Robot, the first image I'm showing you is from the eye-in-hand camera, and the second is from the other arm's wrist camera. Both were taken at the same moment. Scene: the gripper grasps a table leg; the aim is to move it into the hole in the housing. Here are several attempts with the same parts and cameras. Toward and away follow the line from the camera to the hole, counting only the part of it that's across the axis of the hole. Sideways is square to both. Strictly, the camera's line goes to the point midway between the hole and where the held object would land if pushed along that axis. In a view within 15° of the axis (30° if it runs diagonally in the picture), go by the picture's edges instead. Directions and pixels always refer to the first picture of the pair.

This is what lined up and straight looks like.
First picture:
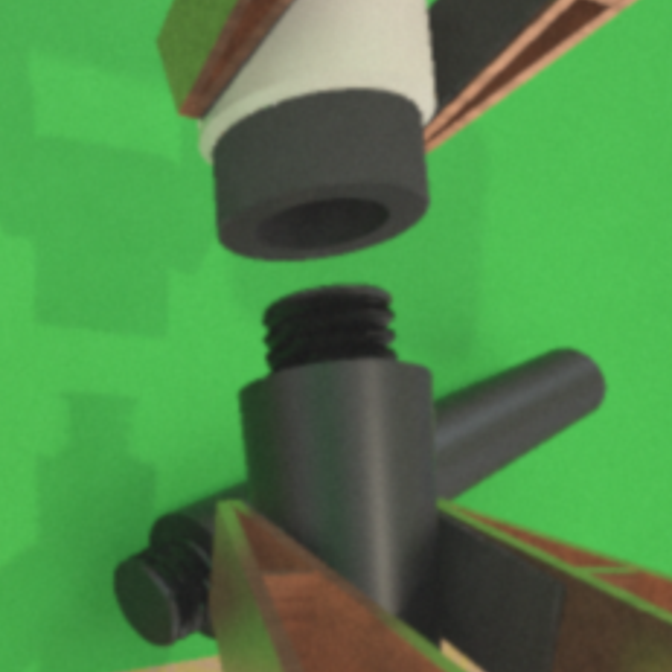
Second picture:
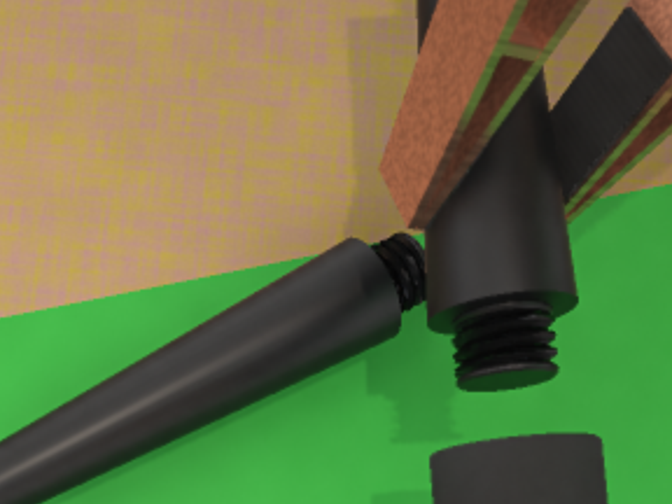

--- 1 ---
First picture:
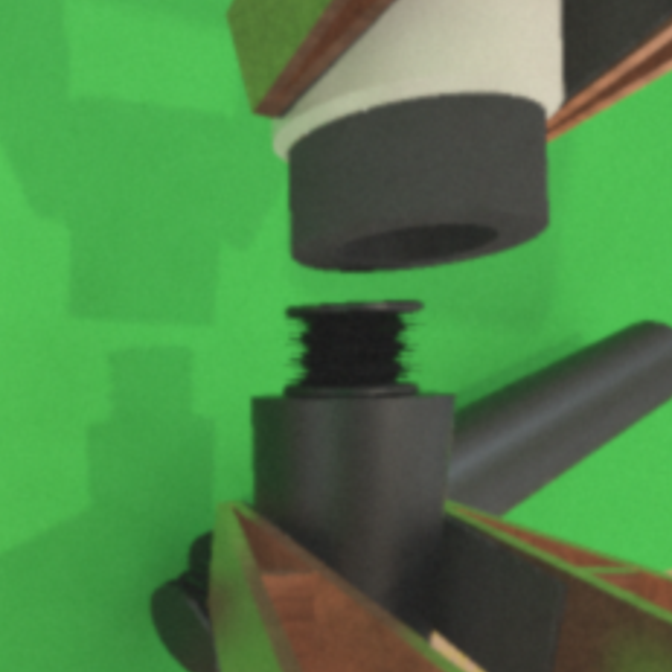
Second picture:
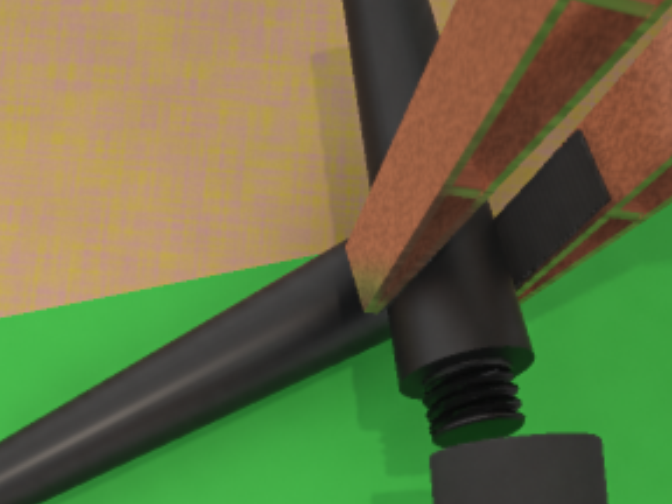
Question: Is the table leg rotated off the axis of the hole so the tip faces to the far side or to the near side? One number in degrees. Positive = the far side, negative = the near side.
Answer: -9
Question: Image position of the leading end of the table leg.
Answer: x=352, y=303
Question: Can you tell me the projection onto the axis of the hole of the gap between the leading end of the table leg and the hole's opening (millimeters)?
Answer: 4 mm

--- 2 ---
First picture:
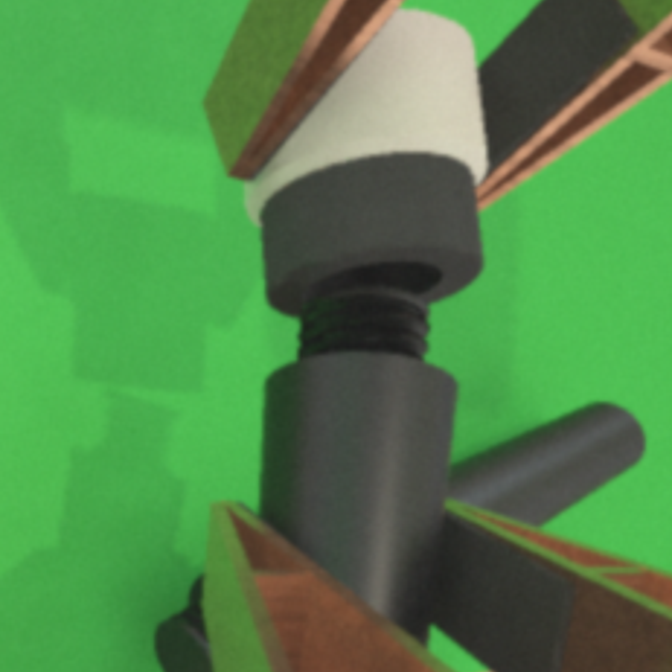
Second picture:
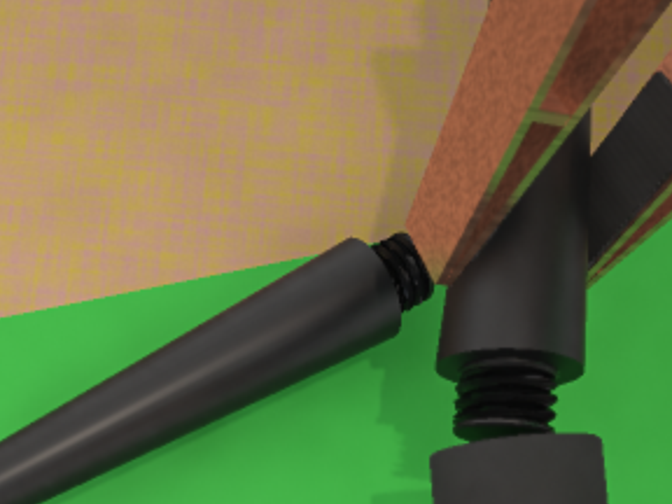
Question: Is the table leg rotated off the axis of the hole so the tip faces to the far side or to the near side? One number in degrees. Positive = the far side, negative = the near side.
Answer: 7
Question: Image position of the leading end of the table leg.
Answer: x=364, y=310
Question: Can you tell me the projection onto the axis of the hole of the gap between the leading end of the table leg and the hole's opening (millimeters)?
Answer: 2 mm

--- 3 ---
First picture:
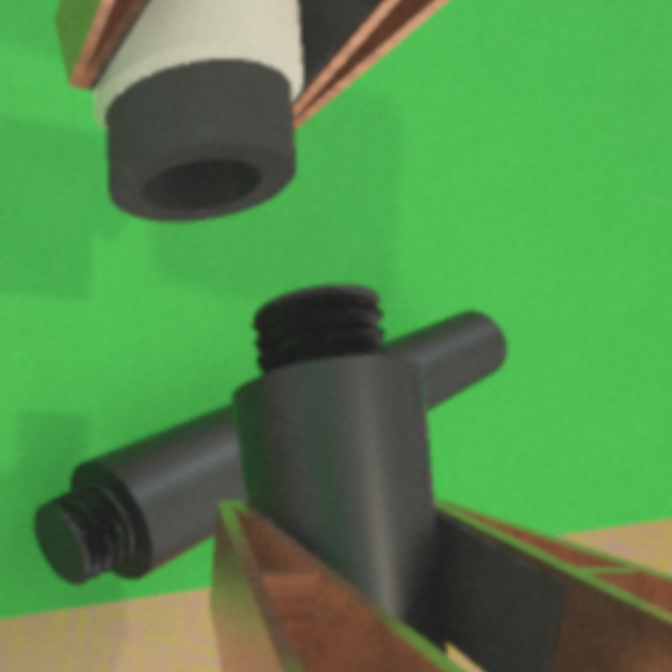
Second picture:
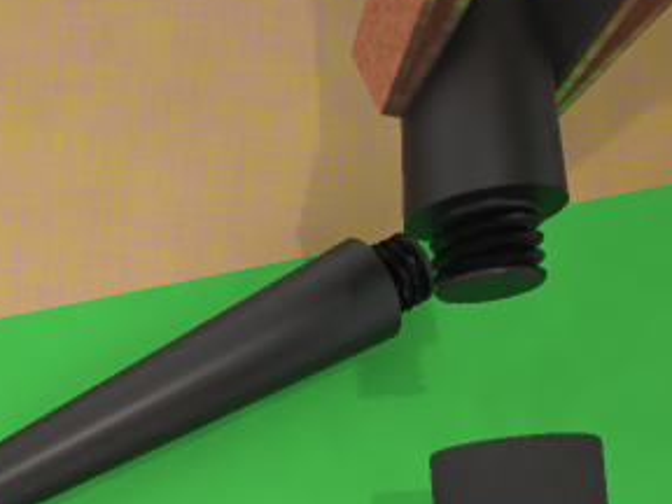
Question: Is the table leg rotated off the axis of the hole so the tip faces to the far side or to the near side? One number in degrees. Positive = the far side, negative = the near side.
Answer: 2
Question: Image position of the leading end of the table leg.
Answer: x=314, y=305
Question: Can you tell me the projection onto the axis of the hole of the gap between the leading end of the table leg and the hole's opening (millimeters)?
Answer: 21 mm

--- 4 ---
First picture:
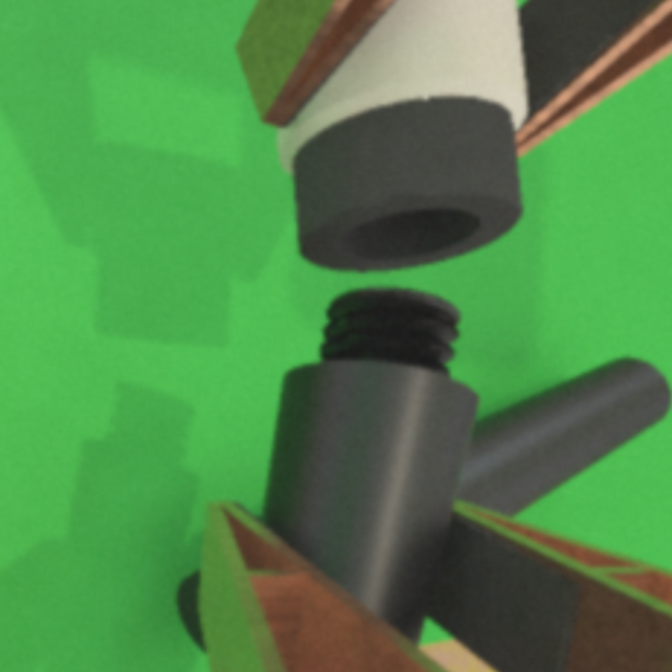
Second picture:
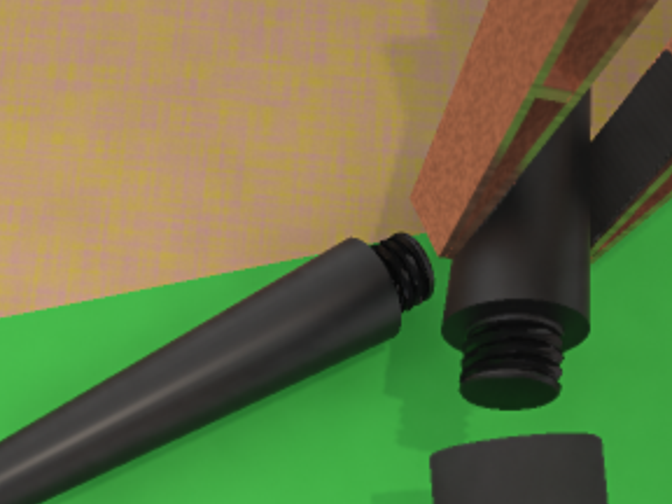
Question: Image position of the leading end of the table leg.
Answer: x=394, y=308
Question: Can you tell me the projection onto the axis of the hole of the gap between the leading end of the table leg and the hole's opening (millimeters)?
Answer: 9 mm
